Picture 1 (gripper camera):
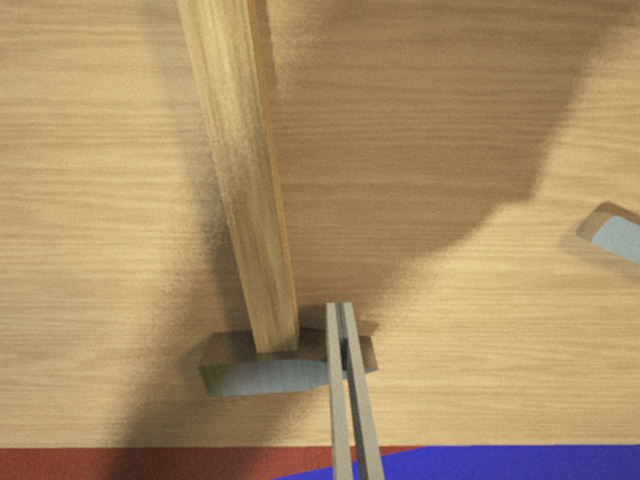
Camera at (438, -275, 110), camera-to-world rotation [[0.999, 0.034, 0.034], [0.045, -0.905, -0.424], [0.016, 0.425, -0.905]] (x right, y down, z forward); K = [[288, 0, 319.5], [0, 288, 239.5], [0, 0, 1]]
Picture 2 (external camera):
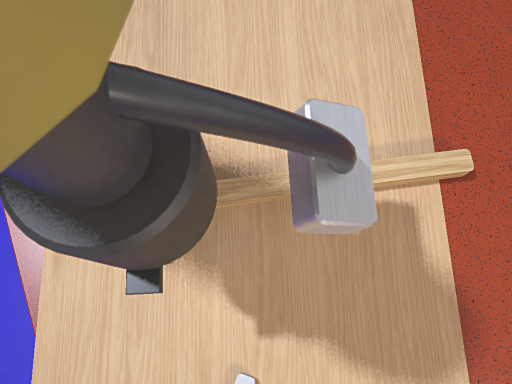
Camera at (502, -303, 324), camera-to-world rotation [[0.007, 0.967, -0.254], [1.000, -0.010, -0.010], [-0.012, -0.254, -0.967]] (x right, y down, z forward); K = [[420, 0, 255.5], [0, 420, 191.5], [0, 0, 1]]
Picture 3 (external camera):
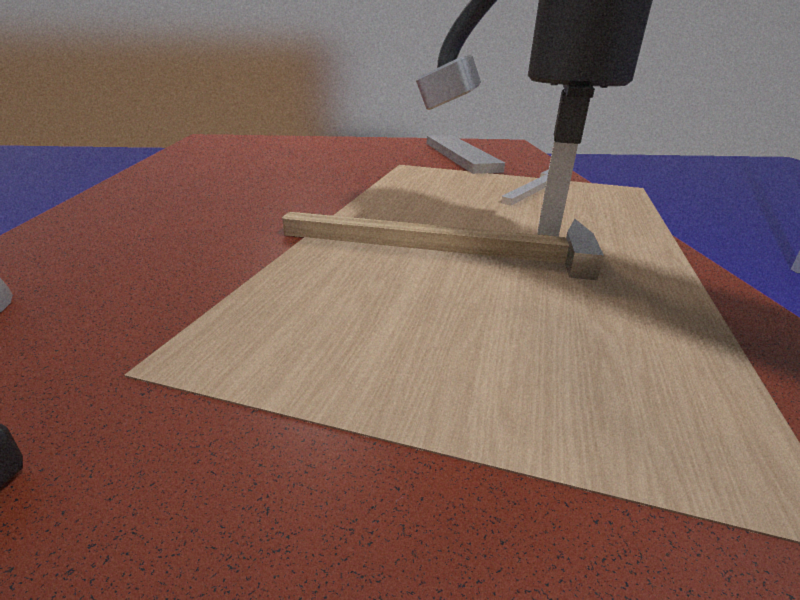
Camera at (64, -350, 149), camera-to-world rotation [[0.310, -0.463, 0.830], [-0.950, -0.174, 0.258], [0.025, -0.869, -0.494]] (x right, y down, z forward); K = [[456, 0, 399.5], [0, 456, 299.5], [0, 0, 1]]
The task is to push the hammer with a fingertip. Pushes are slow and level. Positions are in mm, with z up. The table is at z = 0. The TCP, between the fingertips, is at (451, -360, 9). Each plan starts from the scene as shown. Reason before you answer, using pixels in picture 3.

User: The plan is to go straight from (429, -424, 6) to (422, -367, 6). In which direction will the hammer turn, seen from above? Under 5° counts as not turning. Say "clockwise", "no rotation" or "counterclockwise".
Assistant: Center of mass: (551, 247)
Path: (631, 259) to (555, 251)
Looking along the push, its line passes 1 mm right of the center of mass.
That leaves almost no lever to turn it.
Answer: no rotation

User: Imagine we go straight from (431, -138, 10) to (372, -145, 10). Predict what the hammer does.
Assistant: Center of mass: (551, 247)
Path: (303, 208) to (276, 230)
Looking along the push, its line passes 223 mm right of the center of mass.
Pushing on the right turns it counterclockwise.
Answer: It slides, and turns counterclockwise by about 10° (seen from above).

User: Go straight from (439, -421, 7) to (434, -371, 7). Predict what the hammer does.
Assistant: Center of mass: (551, 247)
Path: (626, 252) to (560, 246)
Looking along the push, its line passes 12 mm right of the center of mass.
Pushing on the right turns it counterclockwise.
Answer: It slides, and turns counterclockwise by about 5° (seen from above).

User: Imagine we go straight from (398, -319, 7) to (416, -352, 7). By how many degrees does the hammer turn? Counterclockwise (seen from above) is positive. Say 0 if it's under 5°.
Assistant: Center of mass: (551, 247)
Path: (490, 252) to (535, 250)
Looking along the push, its line passes 1 mm left of the center of mass.
The fingertip meets that side 68° from head-on, so it slides along it, and the force ends up left of the center of mass.
That turns it clockwise.
Answer: -9

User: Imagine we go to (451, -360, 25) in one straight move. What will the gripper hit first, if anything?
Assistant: Path of the gripper's tip: (547, 234) to (551, 216)
Height above the table: 9 mm to 25 mm
Nothing is in the way.
Answer: Nothing

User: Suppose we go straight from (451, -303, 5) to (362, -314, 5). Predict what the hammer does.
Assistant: Center of mass: (551, 247)
Path: (481, 230) to (476, 274)
Looking along the push, its line passes 56 mm right of the center of mass.
Pushing on the right turns it counterclockwise.
Answer: It slides, and turns counterclockwise by about 45° (seen from above).

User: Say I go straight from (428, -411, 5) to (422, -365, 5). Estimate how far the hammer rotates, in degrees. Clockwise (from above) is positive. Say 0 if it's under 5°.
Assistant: Center of mass: (551, 247)
Path: (613, 259) to (552, 253)
Looking along the push, its line passes 1 mm right of the center of mass.
That leaves almost no lever to turn it.
Answer: 0

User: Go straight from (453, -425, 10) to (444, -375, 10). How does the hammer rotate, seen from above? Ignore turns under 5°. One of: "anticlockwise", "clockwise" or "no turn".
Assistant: Center of mass: (551, 247)
Path: (630, 243) to (567, 238)
Looking along the push, its line passes 20 mm right of the center of mass.
Pushing on the right turns it counterclockwise.
Answer: anticlockwise
